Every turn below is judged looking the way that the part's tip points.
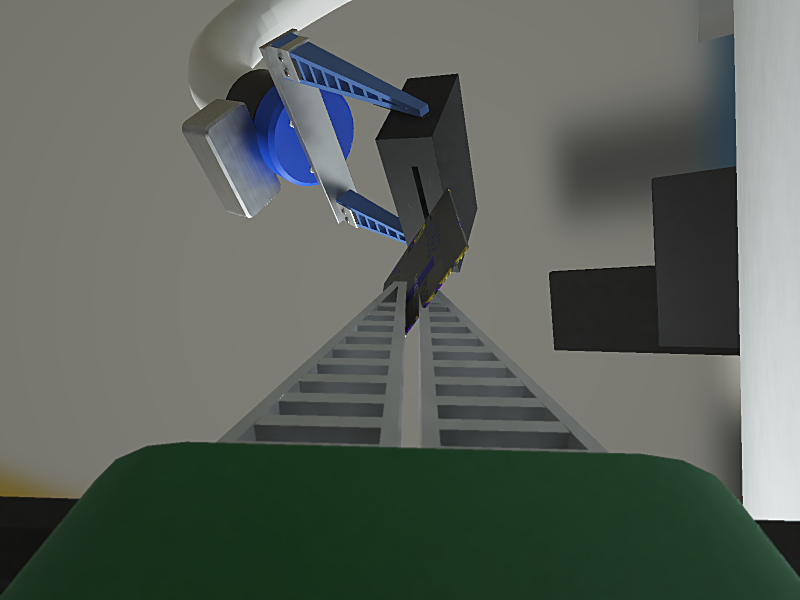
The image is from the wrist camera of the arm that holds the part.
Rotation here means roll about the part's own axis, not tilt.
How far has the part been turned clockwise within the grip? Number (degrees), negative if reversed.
32
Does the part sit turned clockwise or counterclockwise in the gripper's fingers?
Clockwise
